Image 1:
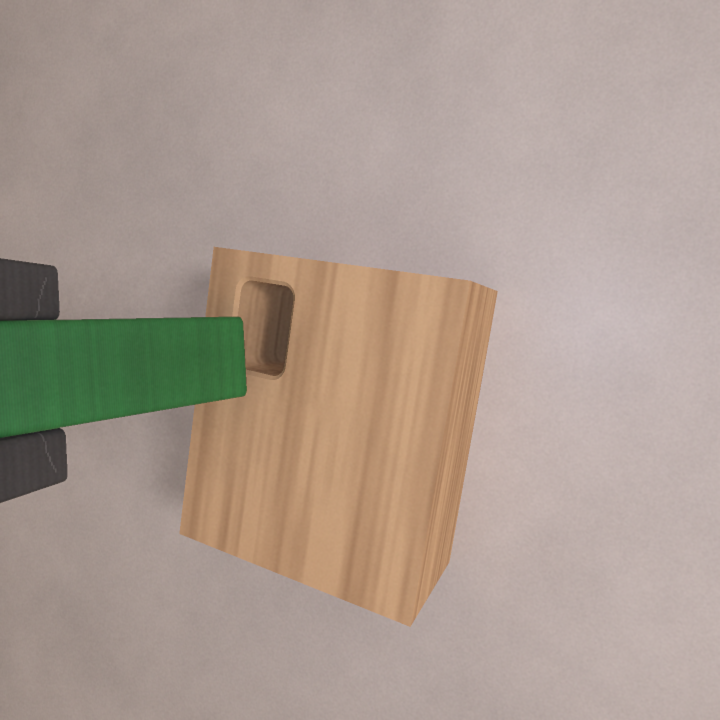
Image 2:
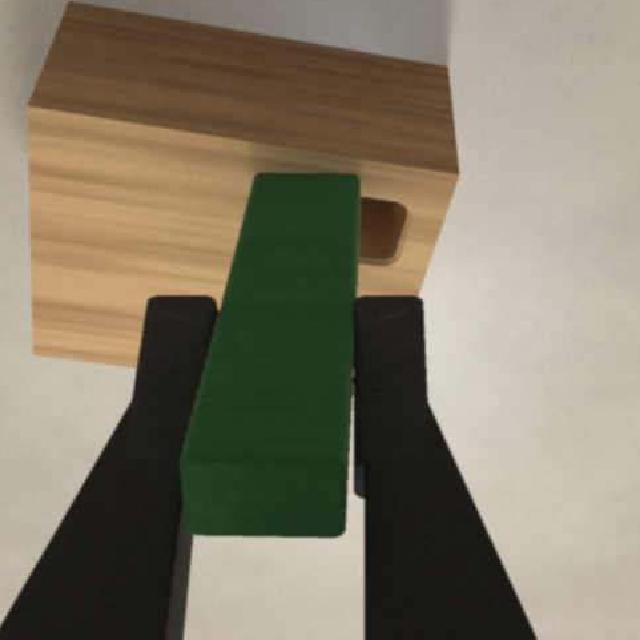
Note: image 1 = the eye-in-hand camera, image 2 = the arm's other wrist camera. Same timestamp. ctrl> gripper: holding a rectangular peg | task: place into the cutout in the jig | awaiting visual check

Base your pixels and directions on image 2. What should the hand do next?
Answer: Swing the rectangular peg's rear end 14.3° away from the camera, pivoting on its tip. Twist it 11.4° clockwise, as seen from its rear end. Move the rectangular peg 6 mm right and 7 mm away from the camera. Then push it straight in.
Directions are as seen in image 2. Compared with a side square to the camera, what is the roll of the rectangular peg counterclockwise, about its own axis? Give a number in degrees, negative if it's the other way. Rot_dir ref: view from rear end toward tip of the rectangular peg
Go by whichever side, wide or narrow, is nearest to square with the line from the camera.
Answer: 8.8
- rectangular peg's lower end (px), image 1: (230, 356)
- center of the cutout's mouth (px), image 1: (260, 327)
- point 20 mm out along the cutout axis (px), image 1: (195, 328)
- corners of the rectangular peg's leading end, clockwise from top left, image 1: (214, 320), (243, 319), (247, 393), (218, 391)
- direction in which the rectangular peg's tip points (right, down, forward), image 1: [0.61, -0.06, 0.79]
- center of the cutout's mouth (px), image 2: (345, 228)
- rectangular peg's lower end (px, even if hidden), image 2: (307, 202)
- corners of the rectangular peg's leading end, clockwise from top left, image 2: (257, 174), (356, 175), (356, 230), (260, 229)
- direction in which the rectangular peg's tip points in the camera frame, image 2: [0.02, -0.49, 0.87]
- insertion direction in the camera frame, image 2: [0.00, -0.69, 0.72]
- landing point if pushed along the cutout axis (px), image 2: (308, 196)
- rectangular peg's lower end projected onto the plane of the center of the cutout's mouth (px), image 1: (234, 356)
